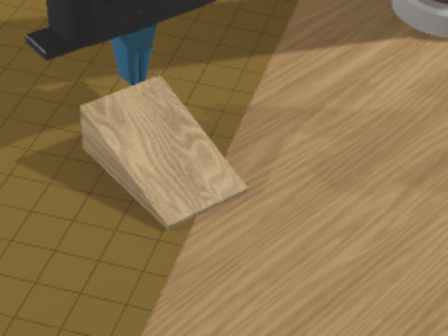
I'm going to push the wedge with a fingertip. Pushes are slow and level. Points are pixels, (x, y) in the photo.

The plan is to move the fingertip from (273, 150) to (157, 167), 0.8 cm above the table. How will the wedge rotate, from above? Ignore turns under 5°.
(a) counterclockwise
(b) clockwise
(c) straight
b
